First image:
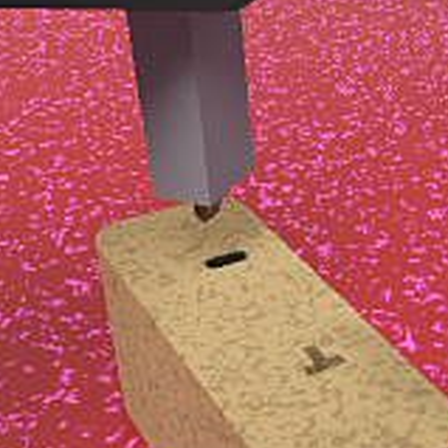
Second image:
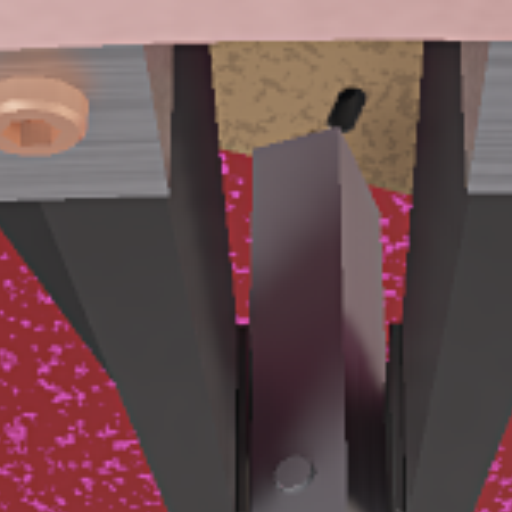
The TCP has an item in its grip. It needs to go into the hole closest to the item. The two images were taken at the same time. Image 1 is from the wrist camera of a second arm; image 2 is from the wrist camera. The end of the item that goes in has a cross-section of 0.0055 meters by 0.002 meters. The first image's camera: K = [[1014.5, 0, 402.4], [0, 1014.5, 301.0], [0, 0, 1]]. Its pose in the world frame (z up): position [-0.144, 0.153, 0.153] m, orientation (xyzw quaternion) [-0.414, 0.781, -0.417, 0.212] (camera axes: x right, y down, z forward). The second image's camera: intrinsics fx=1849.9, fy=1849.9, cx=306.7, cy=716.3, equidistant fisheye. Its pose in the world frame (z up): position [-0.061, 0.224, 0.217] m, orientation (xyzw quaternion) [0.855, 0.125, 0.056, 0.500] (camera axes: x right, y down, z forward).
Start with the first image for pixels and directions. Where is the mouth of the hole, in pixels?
(226, 259)

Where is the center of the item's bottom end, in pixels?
(209, 215)

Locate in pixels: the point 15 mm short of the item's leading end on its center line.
(197, 110)

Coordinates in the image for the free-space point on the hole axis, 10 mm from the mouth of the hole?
(220, 198)

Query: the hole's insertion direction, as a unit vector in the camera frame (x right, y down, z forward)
[-0.01, 0.83, 0.56]

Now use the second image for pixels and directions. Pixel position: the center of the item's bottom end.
(317, 145)

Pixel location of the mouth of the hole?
(346, 110)

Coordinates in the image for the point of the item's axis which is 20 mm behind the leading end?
(319, 298)

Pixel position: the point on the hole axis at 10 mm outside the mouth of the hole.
(345, 177)

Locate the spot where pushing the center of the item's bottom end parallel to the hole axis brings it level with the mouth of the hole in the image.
(320, 77)

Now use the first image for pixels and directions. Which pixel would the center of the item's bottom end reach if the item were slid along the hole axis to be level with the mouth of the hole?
(216, 278)

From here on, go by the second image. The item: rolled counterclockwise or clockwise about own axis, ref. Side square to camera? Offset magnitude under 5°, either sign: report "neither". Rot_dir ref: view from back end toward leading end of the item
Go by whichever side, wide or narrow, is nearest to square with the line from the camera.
Counterclockwise

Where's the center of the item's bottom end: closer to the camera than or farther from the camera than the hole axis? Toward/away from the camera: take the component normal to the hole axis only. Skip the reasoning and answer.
Closer

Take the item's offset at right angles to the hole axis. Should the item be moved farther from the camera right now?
Yes

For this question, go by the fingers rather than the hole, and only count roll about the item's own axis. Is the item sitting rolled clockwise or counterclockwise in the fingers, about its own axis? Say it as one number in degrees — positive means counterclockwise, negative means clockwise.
19

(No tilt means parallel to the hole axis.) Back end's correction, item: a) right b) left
b

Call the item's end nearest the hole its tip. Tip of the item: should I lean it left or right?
Right.

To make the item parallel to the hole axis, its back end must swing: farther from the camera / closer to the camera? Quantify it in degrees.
1° closer

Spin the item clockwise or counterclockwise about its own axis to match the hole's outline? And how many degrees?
37° clockwise

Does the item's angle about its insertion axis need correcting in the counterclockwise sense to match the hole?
No.
